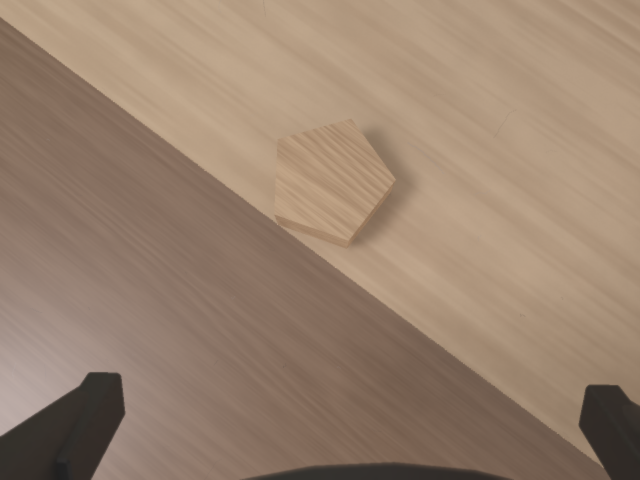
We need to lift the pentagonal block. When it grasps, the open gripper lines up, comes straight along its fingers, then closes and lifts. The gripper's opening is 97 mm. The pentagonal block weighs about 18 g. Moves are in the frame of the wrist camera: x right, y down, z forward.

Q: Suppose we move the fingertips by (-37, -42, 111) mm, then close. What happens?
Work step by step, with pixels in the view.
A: Open fingertips: (122, 215) and (367, 221)
Their height above the table: 9 mm
Way in: a finger hits the pentagonal block at (369, 214).
Answer: A finger hits the pentagonal block on the way in.
